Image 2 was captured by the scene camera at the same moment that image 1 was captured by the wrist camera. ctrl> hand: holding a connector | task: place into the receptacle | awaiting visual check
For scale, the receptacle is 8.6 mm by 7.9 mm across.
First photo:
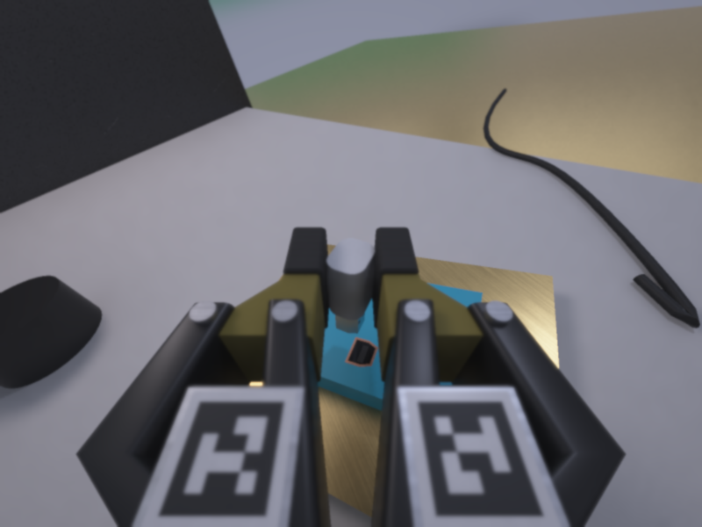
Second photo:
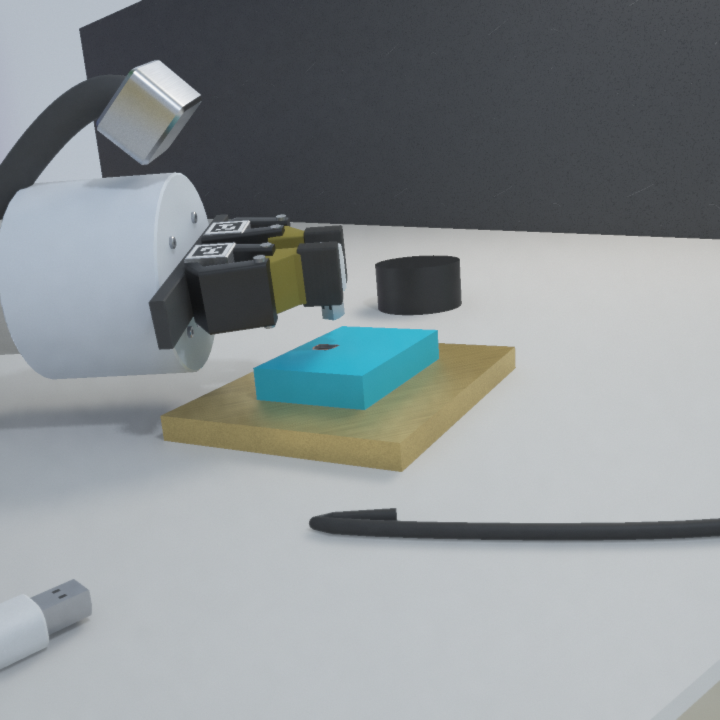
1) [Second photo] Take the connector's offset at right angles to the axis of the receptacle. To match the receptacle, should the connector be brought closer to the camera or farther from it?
Closer
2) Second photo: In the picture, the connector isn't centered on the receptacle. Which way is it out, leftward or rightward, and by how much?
Rightward, 4.6 mm
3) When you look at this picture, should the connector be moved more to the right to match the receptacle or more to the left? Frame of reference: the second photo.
left
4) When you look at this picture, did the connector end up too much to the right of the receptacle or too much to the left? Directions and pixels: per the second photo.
right
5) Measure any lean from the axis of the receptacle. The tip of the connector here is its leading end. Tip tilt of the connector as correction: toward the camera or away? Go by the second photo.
As correction, the tip should be tilted 11° toward the camera.
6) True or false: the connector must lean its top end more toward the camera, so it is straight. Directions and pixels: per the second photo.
False
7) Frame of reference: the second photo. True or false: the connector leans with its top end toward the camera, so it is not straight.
True
